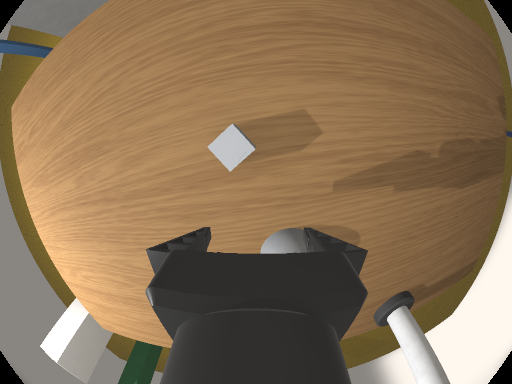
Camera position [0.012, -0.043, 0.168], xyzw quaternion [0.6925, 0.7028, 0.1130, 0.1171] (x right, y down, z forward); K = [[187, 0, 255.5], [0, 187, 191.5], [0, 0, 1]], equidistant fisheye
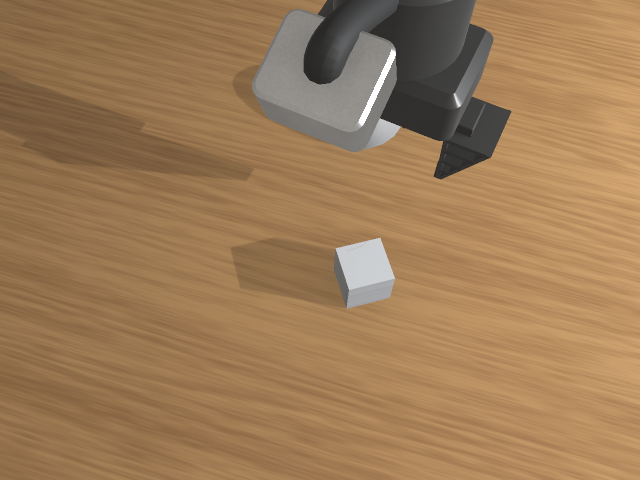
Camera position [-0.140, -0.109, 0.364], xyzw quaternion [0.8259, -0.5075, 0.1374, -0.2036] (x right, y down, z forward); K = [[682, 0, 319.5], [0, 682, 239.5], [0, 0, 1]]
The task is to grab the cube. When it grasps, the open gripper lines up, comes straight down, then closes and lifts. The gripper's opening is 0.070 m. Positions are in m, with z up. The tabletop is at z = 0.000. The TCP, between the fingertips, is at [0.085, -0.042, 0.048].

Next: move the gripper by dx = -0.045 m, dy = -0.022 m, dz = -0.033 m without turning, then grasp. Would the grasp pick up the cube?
No.

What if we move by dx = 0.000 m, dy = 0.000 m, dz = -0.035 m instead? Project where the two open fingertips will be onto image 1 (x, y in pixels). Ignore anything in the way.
[219, 213] and [294, 213]

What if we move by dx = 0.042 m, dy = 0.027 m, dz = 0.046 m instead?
[243, 318] and [341, 311]

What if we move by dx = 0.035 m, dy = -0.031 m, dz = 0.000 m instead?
[181, 263] and [260, 268]

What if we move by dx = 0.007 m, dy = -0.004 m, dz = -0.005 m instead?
[207, 236] and [295, 237]

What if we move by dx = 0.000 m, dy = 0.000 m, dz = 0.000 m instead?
[210, 232] and [303, 233]

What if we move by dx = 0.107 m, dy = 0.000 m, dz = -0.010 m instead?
[224, 306] and [286, 307]

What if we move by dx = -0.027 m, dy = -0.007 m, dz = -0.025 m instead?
[207, 188] and [291, 188]
